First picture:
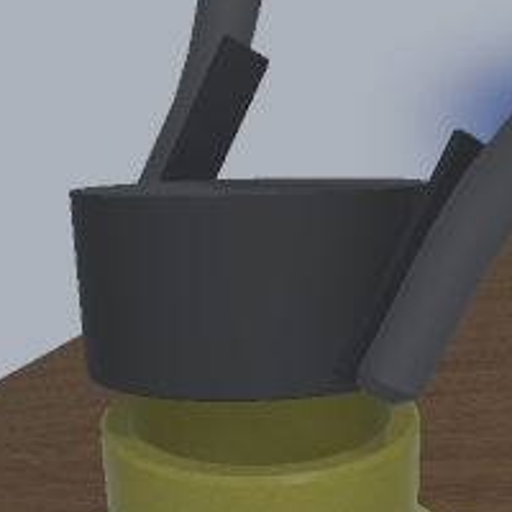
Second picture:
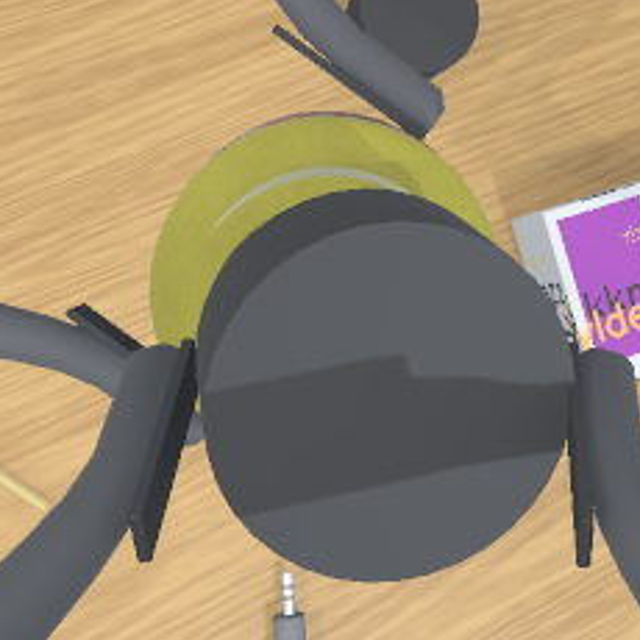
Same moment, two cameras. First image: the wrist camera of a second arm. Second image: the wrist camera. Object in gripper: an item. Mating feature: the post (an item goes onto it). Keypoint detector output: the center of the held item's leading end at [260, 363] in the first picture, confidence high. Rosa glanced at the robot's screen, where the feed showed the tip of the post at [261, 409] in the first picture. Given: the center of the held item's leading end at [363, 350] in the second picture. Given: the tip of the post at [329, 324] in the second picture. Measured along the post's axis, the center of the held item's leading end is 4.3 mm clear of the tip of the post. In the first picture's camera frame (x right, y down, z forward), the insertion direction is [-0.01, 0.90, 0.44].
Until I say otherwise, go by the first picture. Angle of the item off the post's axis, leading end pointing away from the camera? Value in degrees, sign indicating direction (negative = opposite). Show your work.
If it were straight, the item would be seen about 70° from end-on
It's seen about 79° from end-on
Its back end leans 79 - 70 = 9° farther from the camera, so its leading end points closer to the camera
Final answer: -9
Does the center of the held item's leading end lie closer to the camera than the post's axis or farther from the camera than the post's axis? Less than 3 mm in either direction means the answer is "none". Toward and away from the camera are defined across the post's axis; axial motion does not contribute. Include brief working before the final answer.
The first picture: leading end at [260, 363], post at [261, 409]
The second picture: leading end at [363, 350], post at [329, 324]
Let g be the gap along the axis, d the offset away from the first picture's camera, and s the offset to the right in the first picture
s ≈ 0.0 mm
In the first picture it looks 5.9 mm out along the axis: 0.92 g + 0.38 d = 5.9
In the second picture it looks 4.3 mm across the axis (right is positive): 0.85 d - 0.53 s = 4.3
Solving: g = 4.3 mm, d = 5.1 mm
Final answer: farther
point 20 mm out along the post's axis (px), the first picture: [256, 251]
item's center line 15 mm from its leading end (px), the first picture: [254, 242]
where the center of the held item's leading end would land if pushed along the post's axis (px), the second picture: [362, 342]
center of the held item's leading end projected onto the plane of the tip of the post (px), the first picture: [261, 394]
